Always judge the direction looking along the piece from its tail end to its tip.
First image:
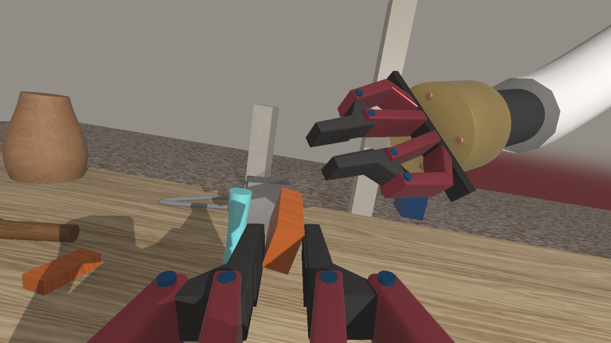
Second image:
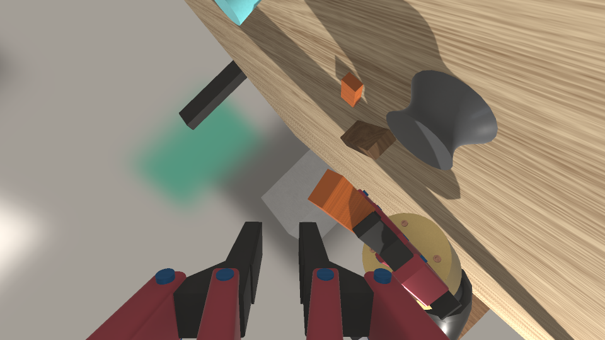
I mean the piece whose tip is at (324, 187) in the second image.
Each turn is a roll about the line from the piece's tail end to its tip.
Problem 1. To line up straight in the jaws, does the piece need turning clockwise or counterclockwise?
Counterclockwise

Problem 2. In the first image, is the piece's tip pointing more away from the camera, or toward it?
Away

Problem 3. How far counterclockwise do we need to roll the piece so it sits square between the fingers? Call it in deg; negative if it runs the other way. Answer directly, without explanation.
19
